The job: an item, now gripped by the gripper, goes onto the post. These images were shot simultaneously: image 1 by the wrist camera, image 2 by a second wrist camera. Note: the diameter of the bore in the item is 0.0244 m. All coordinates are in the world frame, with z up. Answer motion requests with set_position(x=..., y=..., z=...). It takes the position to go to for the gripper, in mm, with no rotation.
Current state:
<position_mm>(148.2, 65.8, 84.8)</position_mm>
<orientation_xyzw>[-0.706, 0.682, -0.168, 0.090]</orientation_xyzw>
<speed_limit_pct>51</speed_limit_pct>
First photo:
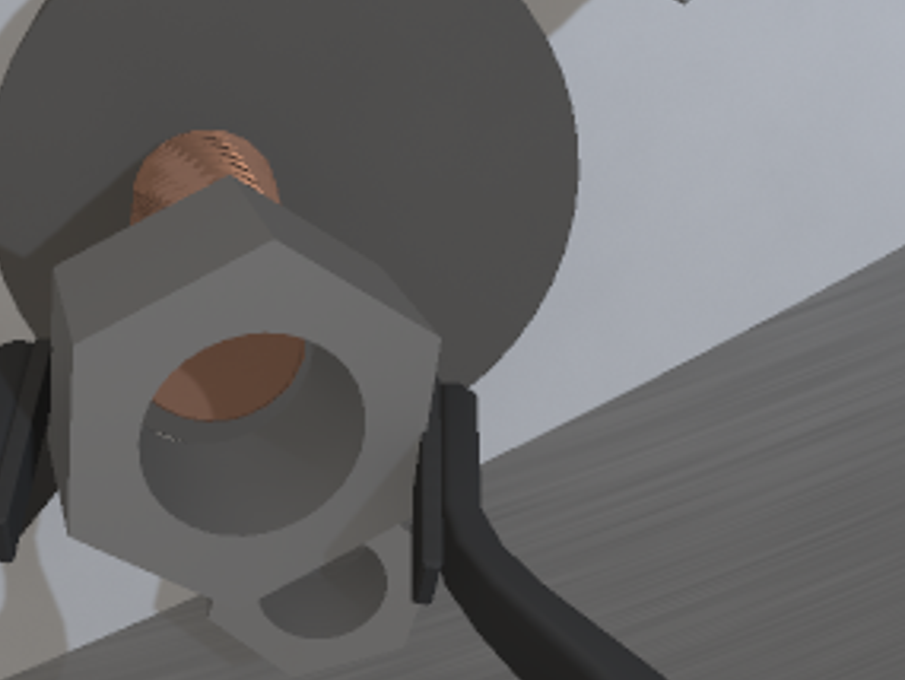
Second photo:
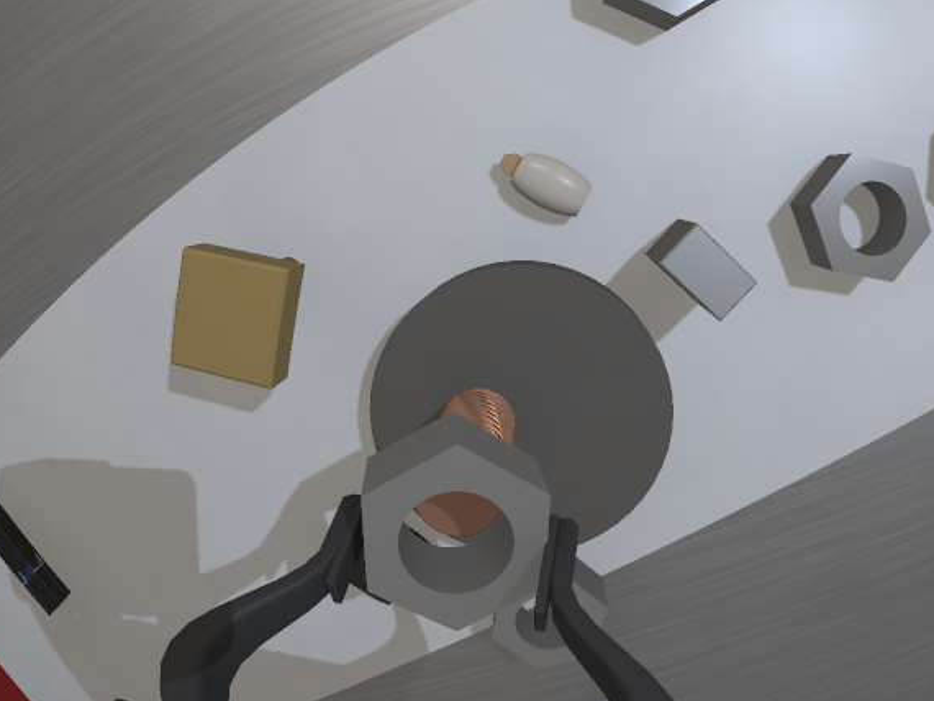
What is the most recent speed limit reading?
51%

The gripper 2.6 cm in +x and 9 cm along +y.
set_position(x=174.2, y=155.8, z=84.8)

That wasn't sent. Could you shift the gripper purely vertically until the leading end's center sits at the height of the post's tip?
set_position(x=148.2, y=65.8, z=76.3)
